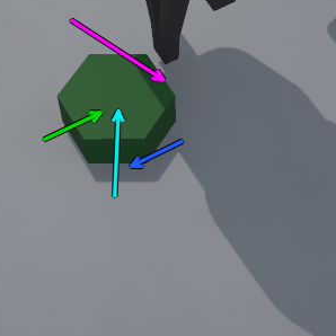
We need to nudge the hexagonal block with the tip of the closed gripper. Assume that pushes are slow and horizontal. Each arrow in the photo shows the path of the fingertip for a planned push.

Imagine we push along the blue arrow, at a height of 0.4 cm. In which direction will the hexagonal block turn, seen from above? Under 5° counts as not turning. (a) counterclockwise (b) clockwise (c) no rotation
b
